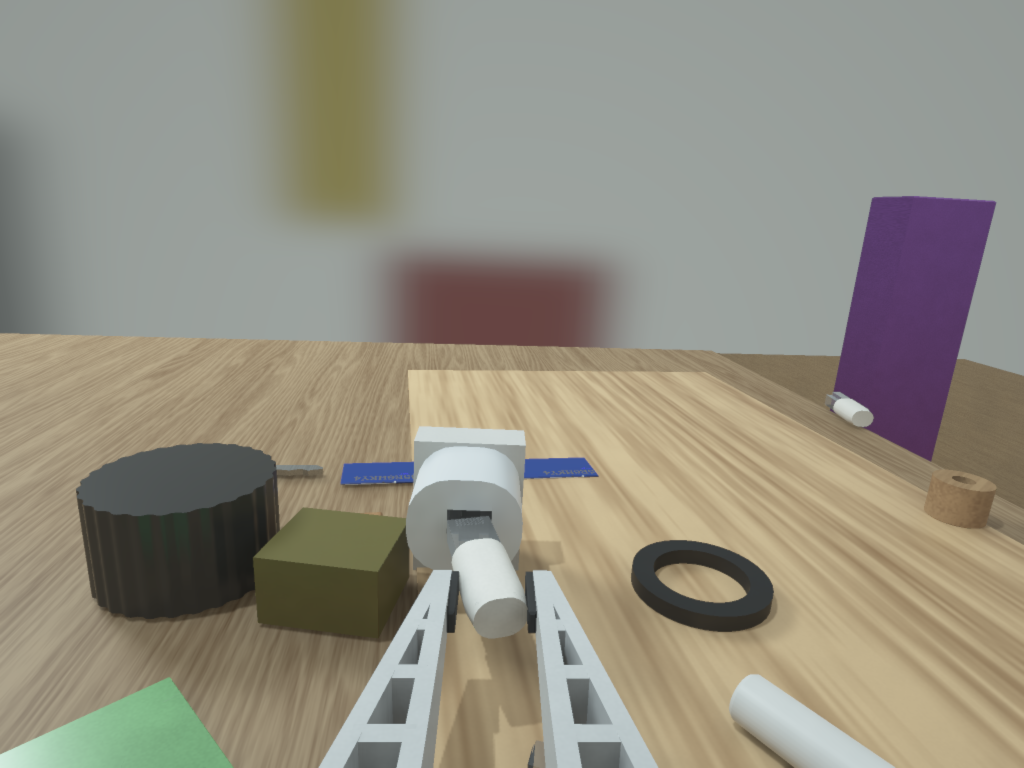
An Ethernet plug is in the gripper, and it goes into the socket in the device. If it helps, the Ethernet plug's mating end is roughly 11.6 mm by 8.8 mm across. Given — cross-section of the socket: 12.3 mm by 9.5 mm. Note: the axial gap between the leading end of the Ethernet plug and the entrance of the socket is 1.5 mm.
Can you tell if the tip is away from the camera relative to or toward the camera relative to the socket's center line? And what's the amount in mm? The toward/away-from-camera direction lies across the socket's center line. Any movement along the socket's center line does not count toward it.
Away, 1 mm
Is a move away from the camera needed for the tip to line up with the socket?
No
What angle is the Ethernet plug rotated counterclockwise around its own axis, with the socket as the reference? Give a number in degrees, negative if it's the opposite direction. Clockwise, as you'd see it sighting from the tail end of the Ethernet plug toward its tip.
2
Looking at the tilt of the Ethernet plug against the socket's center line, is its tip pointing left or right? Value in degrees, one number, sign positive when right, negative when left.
-13
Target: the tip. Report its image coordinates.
[467, 528]
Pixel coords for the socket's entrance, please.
[469, 522]
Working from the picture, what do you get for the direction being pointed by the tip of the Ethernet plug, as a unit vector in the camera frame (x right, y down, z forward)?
[-0.25, -0.29, 0.92]
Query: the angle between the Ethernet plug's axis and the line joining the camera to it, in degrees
31 degrees
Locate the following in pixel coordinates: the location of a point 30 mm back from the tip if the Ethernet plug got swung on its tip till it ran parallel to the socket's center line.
[461, 592]
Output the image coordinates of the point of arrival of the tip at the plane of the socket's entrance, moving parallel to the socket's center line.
[468, 525]
